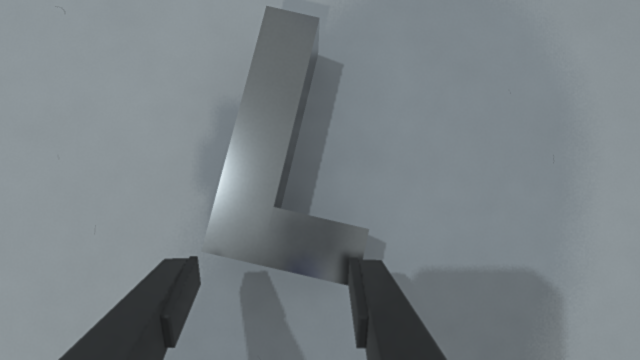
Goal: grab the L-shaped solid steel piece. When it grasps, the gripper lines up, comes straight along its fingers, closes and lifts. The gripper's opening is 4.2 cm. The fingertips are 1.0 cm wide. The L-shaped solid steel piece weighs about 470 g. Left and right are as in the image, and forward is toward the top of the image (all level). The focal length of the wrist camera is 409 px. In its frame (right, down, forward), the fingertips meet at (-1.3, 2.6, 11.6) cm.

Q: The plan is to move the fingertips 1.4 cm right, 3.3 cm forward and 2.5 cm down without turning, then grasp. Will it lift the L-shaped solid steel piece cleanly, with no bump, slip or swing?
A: No.
